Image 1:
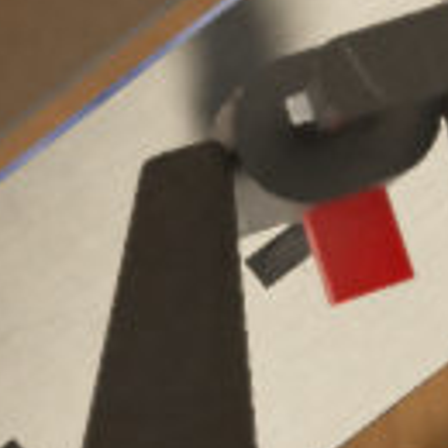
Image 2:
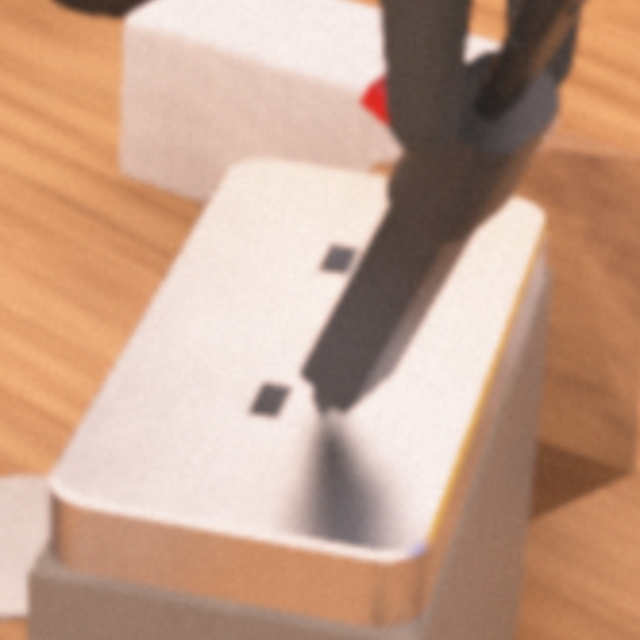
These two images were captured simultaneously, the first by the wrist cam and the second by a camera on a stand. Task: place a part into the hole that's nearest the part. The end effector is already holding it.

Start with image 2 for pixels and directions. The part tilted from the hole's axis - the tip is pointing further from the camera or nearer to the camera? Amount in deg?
Further, 23°

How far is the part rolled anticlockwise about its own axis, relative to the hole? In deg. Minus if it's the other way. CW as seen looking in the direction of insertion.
-22

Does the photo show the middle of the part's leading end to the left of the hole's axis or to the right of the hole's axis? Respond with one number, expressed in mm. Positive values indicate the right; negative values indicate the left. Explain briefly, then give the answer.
Tip at [326, 408], hole at [270, 400]
Gap along the axis ≈ 0.6 mm
Pushed straight in, it lands at [326, 413]
Its miss has a component of 56.7 px to the right
Scale that way ≈ 9.63 px/mm
Offset = 56.7 / 9.63 = 5.9 mm
Answer: 5.9

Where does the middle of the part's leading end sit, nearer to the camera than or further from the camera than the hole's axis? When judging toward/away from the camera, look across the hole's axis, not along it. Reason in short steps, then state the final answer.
Image 2: tip at [326, 408], hole at [270, 400]
Image 1: tip at [250, 196], hole at [286, 251]
Let g be the gap along the axis, d the offset away from image 2's camera, and s the offset to the right in image 2
s ≈ 5.9 mm
In image 2 it looks -0.5 mm out along the axis: 0.86 g + 0.52 d - 0.01 s = -0.5
In image 1 it looks -2.0 mm across the axis (right is positive): -0.81 d - 0.59 s = -2.0
Solving: g = 0.6 mm, d = -1.8 mm
Answer: Nearer

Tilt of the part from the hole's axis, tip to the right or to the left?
Left
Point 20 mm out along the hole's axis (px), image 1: [311, 353]
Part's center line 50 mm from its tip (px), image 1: [335, 119]
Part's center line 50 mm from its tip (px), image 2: [493, 108]
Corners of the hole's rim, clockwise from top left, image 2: [262, 380], [294, 386], [278, 419], [245, 414]
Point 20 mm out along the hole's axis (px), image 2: [280, 230]
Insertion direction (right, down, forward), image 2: [-0.04, 0.90, 0.43]
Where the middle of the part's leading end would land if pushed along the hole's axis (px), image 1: [250, 193]
